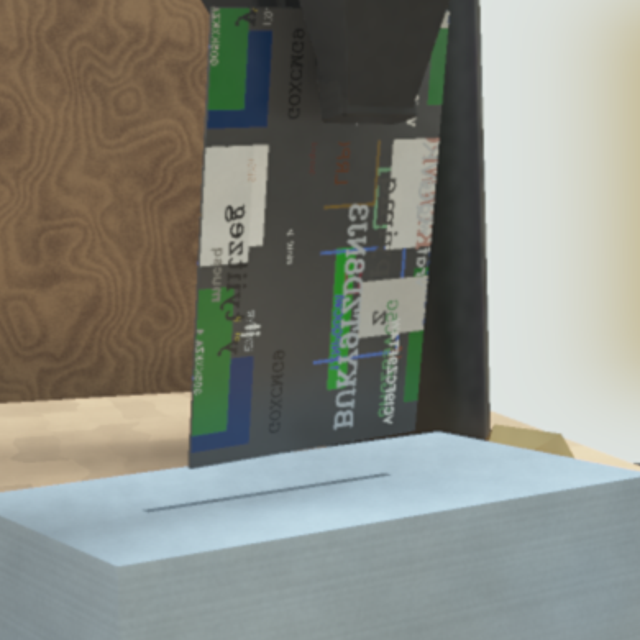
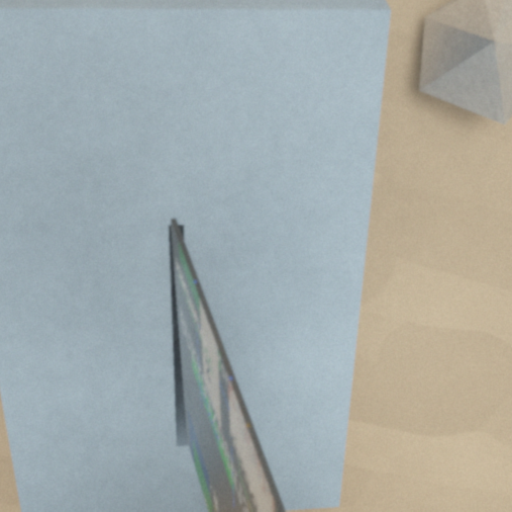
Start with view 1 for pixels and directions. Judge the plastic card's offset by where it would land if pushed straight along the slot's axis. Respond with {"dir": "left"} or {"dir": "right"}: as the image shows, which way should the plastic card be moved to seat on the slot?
{"dir": "left"}
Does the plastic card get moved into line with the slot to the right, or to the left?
left
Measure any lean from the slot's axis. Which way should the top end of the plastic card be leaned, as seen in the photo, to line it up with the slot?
Left
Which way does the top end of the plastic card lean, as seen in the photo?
Right
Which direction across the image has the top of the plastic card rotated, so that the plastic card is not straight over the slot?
Right
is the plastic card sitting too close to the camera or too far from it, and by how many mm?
too far from the camera, 3.8 mm
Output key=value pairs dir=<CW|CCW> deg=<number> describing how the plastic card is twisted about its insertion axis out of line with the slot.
dir=CCW deg=2
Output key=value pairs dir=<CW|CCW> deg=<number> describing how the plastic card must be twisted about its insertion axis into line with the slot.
dir=CW deg=2
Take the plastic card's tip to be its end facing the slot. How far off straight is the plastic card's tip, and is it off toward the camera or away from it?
10°, away from the camera
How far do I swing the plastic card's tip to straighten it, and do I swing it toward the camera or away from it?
10°, toward the camera
